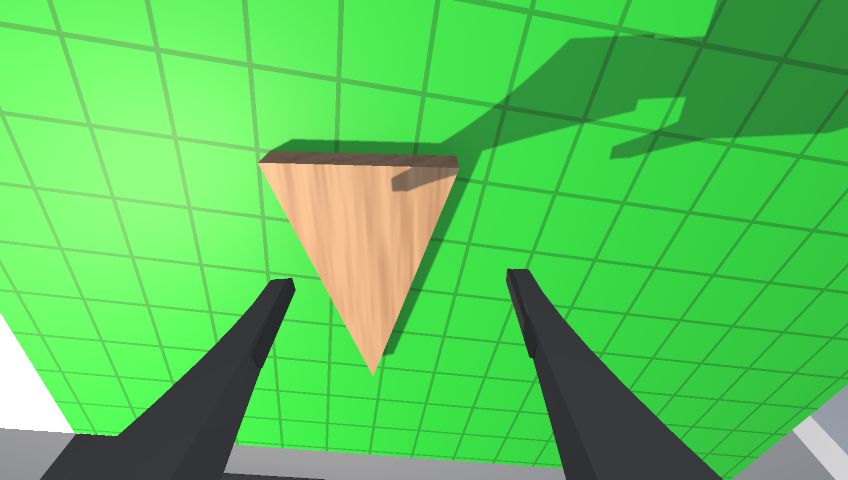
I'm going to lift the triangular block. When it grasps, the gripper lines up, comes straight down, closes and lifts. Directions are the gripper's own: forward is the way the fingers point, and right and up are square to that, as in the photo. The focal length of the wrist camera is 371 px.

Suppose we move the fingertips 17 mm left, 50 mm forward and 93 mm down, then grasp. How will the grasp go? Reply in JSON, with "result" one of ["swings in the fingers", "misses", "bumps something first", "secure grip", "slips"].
{"result": "secure grip"}

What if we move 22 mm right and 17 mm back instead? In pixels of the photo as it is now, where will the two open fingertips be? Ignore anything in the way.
(355, 318) and (597, 308)

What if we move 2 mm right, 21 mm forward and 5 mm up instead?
(313, 235) and (501, 227)

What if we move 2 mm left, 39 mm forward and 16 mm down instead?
(325, 253) and (481, 247)

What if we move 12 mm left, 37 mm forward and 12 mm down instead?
(298, 250) and (458, 243)
